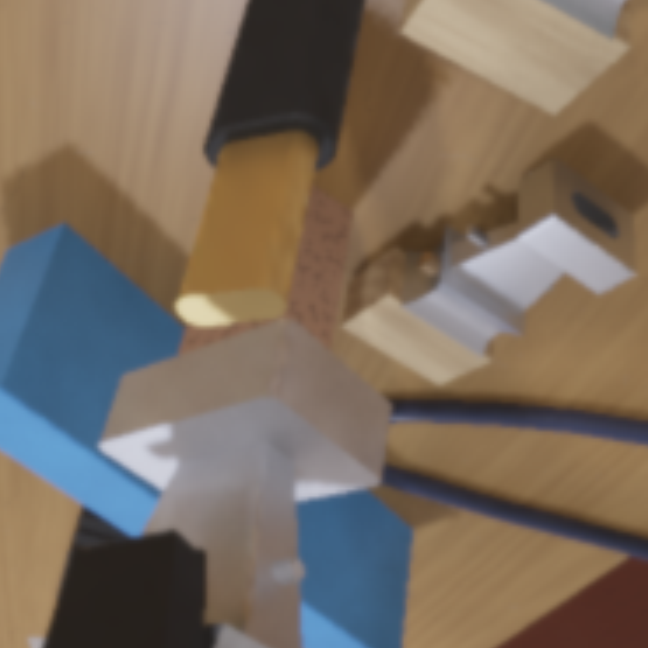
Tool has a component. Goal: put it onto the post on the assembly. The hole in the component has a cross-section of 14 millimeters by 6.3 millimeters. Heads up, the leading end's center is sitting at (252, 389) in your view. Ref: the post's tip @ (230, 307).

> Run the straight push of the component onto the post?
Not yet. Twist the component 19 degrees clockwise, as seen from its rear end. Shift the component 4 mm left and 1 mm away from the camera. Then push it straight on.
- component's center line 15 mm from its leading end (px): (220, 521)
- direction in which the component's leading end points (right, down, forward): [0.23, -0.82, 0.53]
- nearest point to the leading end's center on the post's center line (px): (210, 388)
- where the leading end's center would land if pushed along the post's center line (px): (270, 308)
